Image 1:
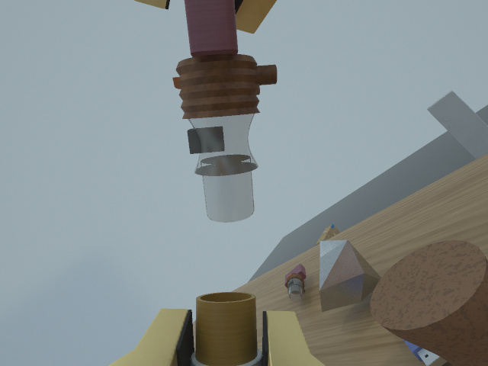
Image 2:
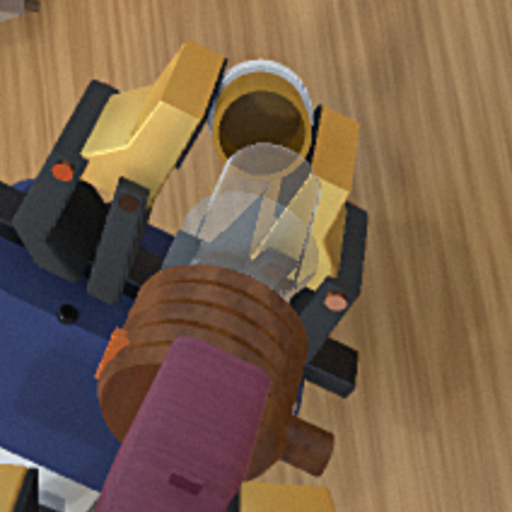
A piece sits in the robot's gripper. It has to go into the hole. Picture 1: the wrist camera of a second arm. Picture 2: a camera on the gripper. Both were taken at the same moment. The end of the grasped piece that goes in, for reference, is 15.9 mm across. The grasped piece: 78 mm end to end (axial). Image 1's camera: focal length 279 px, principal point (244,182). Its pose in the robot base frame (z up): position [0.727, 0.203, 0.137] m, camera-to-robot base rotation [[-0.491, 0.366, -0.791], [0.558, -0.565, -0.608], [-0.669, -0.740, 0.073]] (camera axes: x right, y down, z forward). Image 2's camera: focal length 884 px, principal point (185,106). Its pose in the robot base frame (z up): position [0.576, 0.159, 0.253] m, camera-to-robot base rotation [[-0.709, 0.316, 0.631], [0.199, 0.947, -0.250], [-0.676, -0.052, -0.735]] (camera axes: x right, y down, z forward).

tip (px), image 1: (230,213)
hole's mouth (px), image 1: (226,296)
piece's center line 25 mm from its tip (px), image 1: (223,138)
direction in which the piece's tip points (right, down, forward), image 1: [0.08, 0.96, 0.26]
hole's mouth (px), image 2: (261,133)
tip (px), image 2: (272,182)
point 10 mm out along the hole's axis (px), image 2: (262,145)
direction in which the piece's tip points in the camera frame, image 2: [0.29, -0.55, 0.78]
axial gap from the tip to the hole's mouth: 26.3 mm
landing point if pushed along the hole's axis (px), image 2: (267,145)
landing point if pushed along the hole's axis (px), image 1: (232,297)
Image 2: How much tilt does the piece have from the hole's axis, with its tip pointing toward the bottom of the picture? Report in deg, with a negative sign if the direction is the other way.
-23
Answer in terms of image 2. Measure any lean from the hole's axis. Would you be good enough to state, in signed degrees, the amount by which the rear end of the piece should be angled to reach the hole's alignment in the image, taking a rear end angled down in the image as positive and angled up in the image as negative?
-23°
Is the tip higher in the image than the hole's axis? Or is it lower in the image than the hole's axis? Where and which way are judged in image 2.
lower
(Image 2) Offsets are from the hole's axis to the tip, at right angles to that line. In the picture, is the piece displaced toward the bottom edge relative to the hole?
Yes
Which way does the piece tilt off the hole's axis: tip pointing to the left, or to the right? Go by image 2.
right
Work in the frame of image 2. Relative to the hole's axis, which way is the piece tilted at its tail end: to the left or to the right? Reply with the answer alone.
left
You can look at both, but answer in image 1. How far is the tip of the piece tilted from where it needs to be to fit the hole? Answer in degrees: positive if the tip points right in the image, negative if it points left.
+5°
